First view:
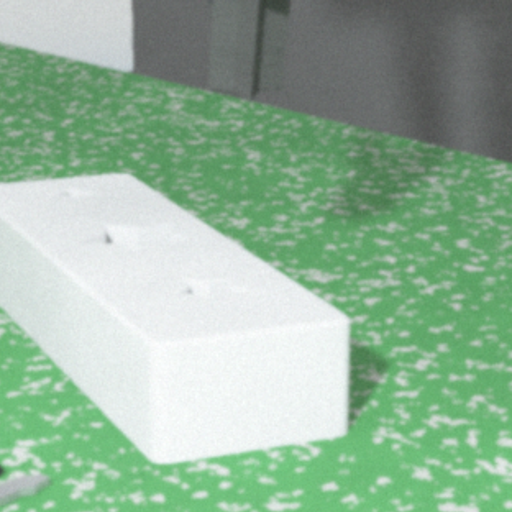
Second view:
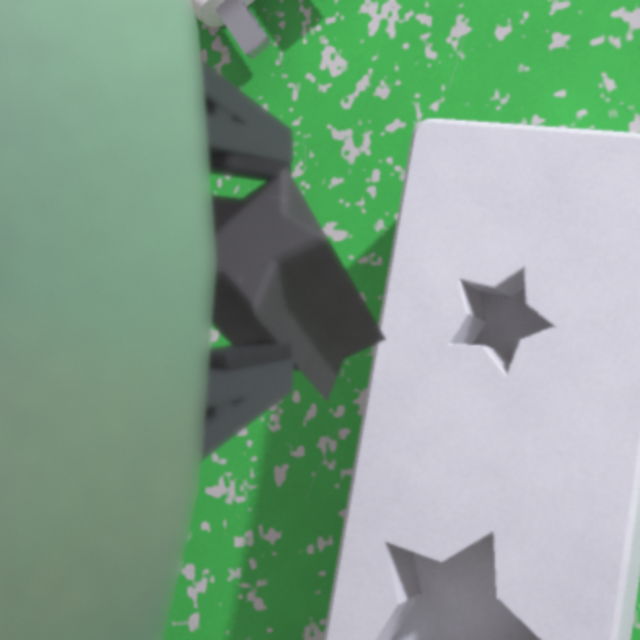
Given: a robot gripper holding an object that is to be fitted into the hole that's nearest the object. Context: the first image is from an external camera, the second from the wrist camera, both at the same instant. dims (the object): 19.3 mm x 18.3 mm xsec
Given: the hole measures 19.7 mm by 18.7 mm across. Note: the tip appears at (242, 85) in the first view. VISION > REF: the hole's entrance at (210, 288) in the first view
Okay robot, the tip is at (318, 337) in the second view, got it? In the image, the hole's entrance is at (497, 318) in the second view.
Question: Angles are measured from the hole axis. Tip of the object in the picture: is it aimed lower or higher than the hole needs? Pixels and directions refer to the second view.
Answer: lower

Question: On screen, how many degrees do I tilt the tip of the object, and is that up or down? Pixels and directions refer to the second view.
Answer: 18°, up

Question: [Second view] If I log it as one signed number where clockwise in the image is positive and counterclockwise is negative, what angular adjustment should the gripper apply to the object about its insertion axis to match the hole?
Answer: 7°

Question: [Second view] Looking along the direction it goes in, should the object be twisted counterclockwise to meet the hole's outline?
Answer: No.

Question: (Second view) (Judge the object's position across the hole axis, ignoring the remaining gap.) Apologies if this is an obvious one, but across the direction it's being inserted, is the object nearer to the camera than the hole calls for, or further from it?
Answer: further

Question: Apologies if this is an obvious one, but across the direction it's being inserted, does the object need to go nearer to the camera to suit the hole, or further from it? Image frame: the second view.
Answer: nearer
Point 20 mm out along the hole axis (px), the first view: (209, 211)
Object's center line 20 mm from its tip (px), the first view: (248, 12)
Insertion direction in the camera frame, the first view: [-0.01, 0.94, 0.34]
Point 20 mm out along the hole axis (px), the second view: (470, 304)
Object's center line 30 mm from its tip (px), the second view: (248, 240)
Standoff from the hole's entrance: 49.3 mm
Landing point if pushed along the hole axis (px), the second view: (420, 361)
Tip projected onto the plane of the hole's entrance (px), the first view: (242, 272)

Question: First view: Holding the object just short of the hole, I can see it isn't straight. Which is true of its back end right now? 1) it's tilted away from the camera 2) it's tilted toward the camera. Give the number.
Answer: 2
